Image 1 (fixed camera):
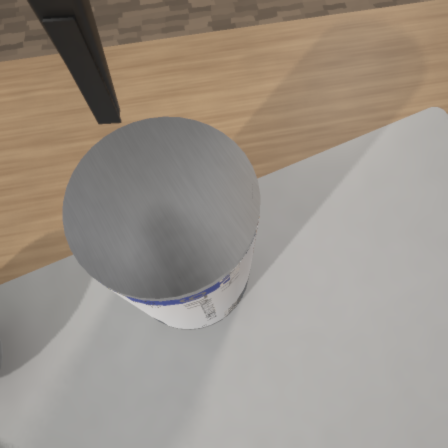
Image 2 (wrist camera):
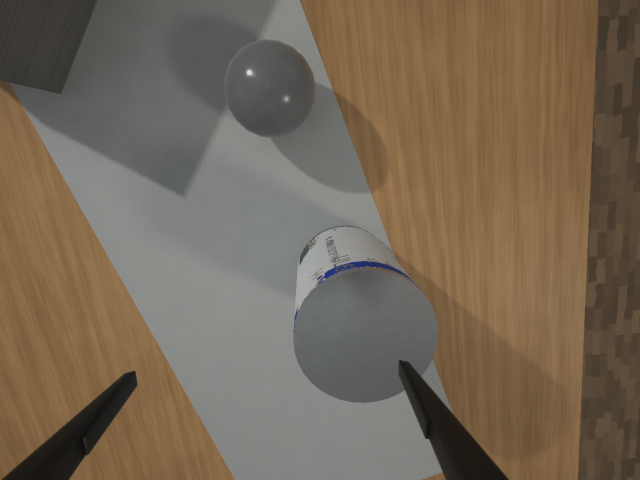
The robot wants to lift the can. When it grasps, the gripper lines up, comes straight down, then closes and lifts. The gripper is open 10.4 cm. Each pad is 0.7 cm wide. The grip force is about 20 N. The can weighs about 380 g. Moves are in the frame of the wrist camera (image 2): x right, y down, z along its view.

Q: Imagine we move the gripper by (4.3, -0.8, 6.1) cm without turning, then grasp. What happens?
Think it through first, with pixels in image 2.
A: Open fingertips: (268, 323) and (451, 316)
Their height above the table: 8.9 cm
Way in: clear.
The fingers overlap it by 2.1 cm from their tips.
Width at the pads: 7.3 cm
Once gripped, the pads press on it head-on.
Weight: about 380 g
Center of mass: (352, 297), 0.1 cm horizontally from the middle of where it's gripped
The pads can hold that.
Answer: It's held firmly, and lifts cleanly.
